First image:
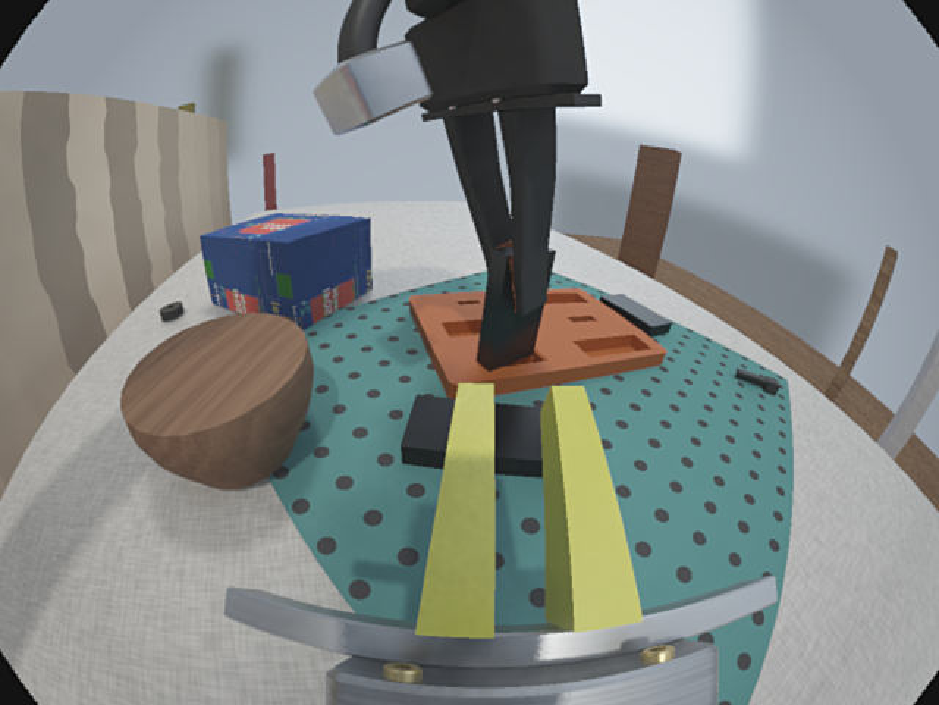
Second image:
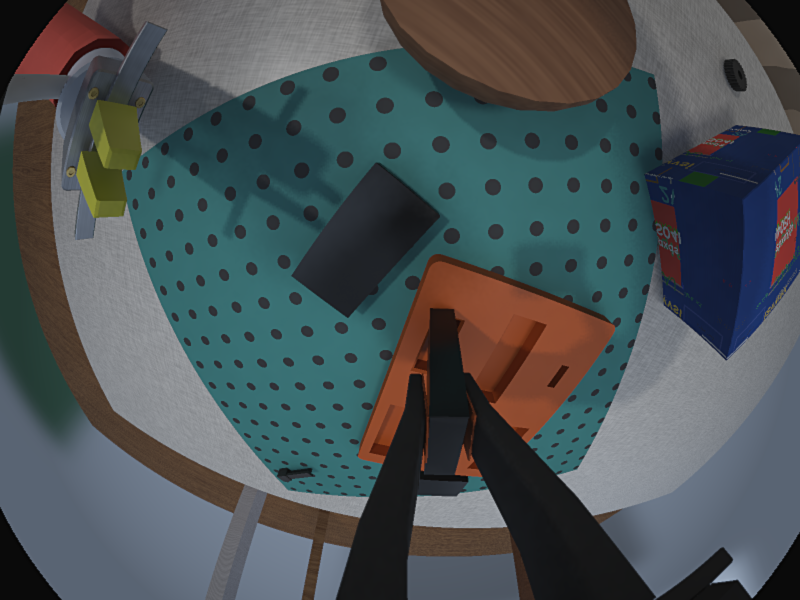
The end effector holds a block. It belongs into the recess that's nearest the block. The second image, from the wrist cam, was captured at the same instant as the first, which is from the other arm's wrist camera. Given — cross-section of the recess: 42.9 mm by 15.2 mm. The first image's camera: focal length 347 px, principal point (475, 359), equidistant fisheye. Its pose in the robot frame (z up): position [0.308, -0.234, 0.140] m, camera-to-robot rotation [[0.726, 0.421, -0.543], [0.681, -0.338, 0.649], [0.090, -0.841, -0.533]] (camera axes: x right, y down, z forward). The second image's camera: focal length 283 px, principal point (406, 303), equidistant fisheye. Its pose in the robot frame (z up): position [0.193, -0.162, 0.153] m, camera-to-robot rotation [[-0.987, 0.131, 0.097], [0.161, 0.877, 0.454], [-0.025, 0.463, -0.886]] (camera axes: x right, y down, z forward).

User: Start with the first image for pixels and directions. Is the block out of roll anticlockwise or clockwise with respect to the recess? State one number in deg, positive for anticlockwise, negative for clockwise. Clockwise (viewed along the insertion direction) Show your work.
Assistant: Across its tip, its midline runs from (499, 353) to (512, 363)
Matched to the recess, that would run from (501, 352) to (509, 364)
So it's rolled about 18° anticlockwise
So: 18
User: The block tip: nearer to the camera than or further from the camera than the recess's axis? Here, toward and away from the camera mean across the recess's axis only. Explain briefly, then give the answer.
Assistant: The first image: tip at (505, 358), recess at (513, 357)
The second image: tip at (439, 338), recess at (436, 347)
Let g be the gap along the axis, d the offset away from the first image's camera, and s the offset to the right in the first image
s ≈ -5.7 mm
In the first image it looks -1.6 mm out along the axis: 0.86 g + 0.52 d + 0.01 s = -1.6
In the second image it looks 2.5 mm across the axis (right is positive): 0.57 d - 0.82 s = 2.5
Solving: g = 0.5 mm, d = -3.8 mm
So: nearer
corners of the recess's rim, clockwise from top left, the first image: (481, 355), (535, 349), (545, 359), (490, 367)
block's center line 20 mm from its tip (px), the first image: (510, 333)
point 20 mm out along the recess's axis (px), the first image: (518, 332)
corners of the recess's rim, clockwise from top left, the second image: (437, 315), (461, 322), (435, 374), (413, 369)
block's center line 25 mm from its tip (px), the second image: (441, 365)
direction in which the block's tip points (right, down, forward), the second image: [0.07, -0.45, 0.89]
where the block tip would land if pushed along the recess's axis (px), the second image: (439, 338)
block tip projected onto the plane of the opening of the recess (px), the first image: (505, 359)
